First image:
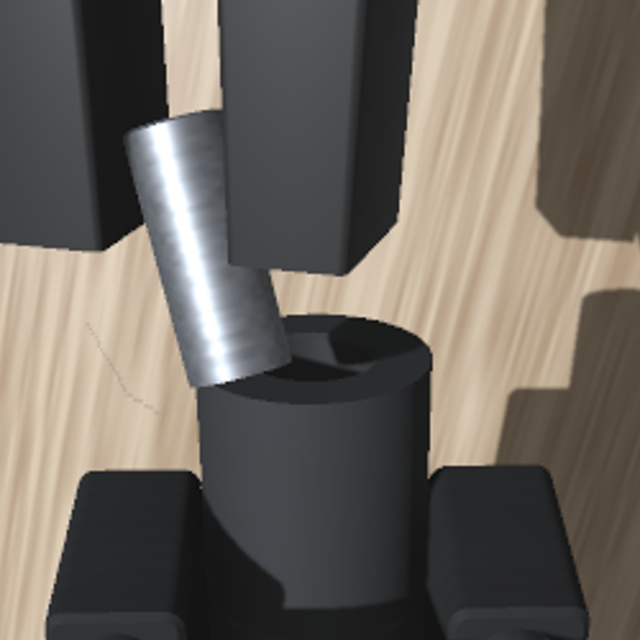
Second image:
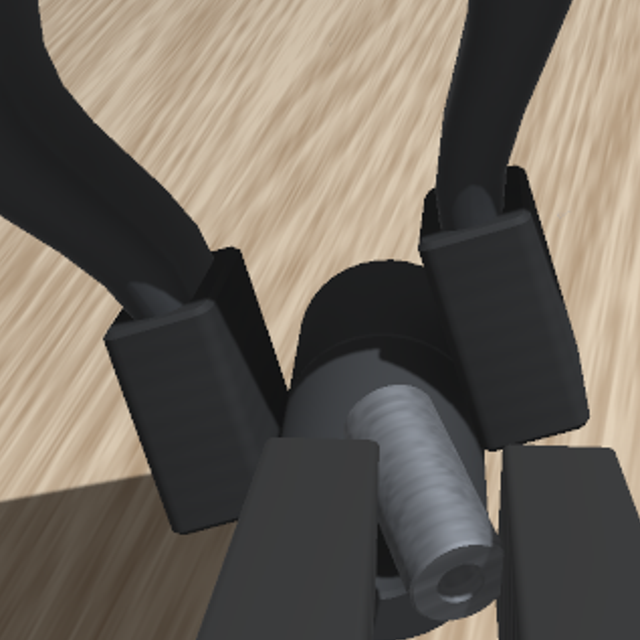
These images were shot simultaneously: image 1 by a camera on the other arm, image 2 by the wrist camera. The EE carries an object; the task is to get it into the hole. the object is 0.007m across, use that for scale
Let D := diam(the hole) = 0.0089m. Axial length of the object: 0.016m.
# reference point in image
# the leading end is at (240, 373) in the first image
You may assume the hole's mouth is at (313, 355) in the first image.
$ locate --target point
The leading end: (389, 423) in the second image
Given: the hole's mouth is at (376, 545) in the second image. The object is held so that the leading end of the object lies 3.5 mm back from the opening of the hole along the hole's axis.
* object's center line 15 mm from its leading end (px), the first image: (180, 144)
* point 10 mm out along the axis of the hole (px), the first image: (311, 223)
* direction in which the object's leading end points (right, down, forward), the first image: [0.24, 0.95, 0.20]
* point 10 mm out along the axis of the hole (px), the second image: (371, 622)
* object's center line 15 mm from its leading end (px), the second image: (454, 568)
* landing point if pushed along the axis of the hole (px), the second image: (390, 401)
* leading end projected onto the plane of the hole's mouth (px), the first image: (242, 421)
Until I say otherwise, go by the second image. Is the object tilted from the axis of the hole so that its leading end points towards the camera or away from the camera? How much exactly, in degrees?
towards, 12 deg
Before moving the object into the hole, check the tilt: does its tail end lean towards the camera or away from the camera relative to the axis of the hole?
away
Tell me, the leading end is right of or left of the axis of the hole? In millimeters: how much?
right, 0.5 mm
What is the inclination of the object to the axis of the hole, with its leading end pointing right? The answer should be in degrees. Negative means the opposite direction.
-19
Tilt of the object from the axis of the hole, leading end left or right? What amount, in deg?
left, 19 deg
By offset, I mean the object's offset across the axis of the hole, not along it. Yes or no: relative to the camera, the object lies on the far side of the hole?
No
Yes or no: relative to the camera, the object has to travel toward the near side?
No
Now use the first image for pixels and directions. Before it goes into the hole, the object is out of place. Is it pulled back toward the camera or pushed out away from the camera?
Pulled back
